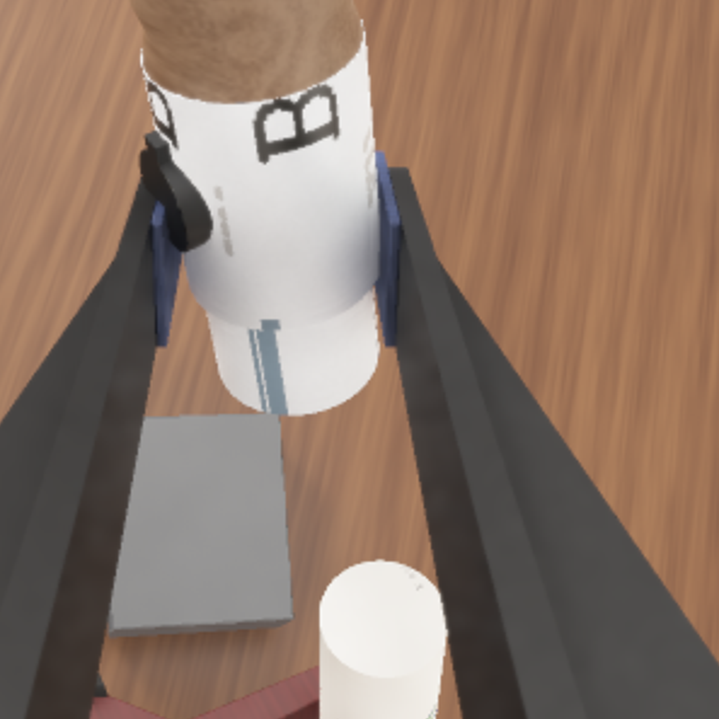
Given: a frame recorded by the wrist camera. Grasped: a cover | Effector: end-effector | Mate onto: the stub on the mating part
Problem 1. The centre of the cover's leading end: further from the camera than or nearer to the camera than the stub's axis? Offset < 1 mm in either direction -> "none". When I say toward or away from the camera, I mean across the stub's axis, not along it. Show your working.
Leading end at x=298, y=355, stub at x=383, y=616
Gap along the axis ≈ 28.8 mm
Pushed straight on, it lands at x=300, y=486
Its miss has a component of 126.9 px further from the camera
Scale that way ≈ 6.15 px/mm
Offset = 126.9 / 6.15 = 20.6 mm
Answer: further
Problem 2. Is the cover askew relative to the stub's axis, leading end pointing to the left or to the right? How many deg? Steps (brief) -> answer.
Leading end at x=298, y=355
50 mm back along its center line: x=250, y=27
If it were straight, that would be at x=291, y=35
The difference has a component of 43.0 px to the left
At about 9.36 px/mm, that's 43.0 / 9.36 = 4.6 mm
Its tail end leans asin(4.6 / 50) = 5° that way, so its leading end points to the right
Answer: 5° right
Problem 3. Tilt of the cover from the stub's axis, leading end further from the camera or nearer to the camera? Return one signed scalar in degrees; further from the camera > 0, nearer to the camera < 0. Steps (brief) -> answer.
If it were straight, the cover would be seen about 42° from end-on
It's seen about 45° from end-on
Its tail end leans 45 - 42 = 3° further from the camera, so its leading end points nearer to the camera
Answer: -3
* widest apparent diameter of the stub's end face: 129 px
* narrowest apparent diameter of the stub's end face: 115 px
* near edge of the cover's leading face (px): x=294, y=416
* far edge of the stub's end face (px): x=382, y=560
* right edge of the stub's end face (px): x=447, y=619
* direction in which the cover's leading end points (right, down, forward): [0.11, 0.79, 0.61]
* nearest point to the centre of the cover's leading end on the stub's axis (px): x=390, y=487
